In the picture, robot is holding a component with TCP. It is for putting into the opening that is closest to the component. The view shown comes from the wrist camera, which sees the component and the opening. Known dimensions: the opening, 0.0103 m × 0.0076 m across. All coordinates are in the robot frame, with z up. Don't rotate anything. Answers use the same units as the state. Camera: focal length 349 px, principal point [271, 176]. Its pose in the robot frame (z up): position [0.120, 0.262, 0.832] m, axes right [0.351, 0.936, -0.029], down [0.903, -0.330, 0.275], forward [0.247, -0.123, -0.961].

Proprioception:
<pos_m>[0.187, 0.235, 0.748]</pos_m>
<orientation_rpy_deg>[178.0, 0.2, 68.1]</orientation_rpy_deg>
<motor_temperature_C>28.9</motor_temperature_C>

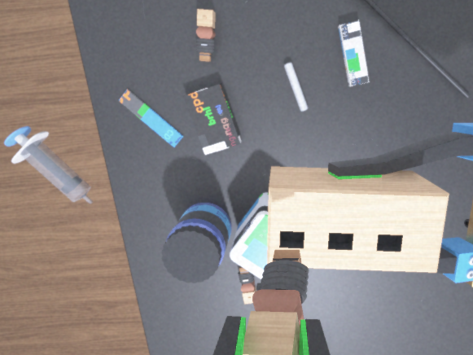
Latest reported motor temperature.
28.9 C
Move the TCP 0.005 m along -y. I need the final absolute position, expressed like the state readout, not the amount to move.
[0.187, 0.230, 0.748]
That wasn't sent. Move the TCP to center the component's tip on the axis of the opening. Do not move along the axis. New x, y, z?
[0.189, 0.236, 0.748]
